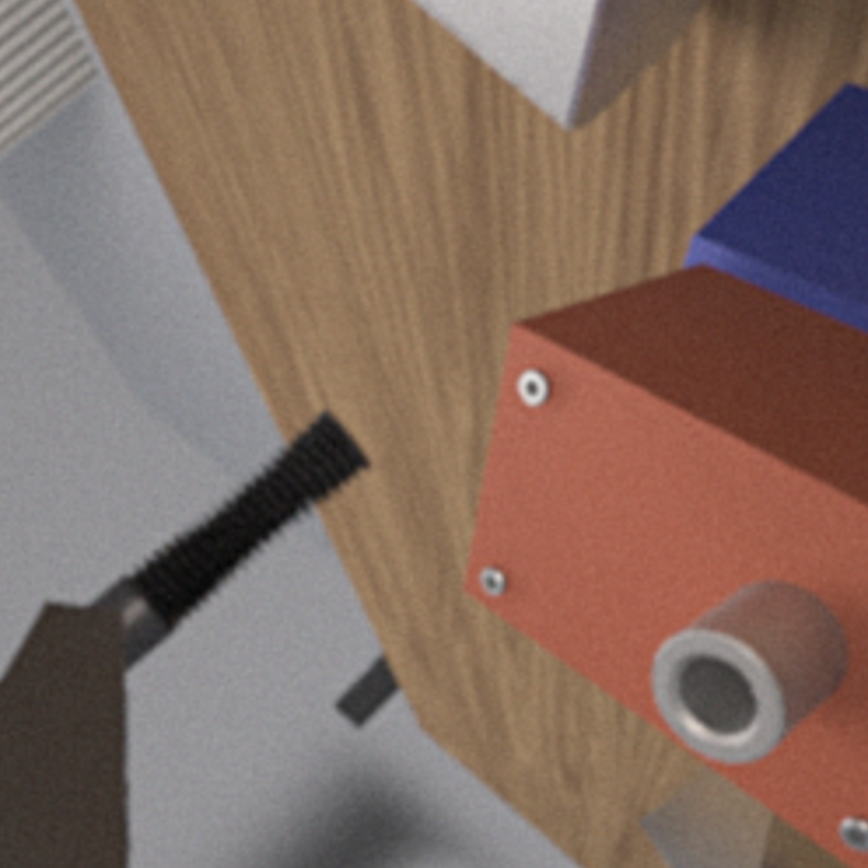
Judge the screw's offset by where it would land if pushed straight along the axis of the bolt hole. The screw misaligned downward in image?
No

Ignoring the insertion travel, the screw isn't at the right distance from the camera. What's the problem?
It's too far from the camera.

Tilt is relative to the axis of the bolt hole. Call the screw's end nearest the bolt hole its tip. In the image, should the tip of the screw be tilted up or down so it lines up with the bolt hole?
down

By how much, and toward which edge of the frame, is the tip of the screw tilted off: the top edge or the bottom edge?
11° toward the top edge

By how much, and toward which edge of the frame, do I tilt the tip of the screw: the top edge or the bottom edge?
11° toward the bottom edge

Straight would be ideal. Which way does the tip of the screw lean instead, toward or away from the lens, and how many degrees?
Toward the lens, 32°

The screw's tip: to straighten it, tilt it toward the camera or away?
Away, by 32°.
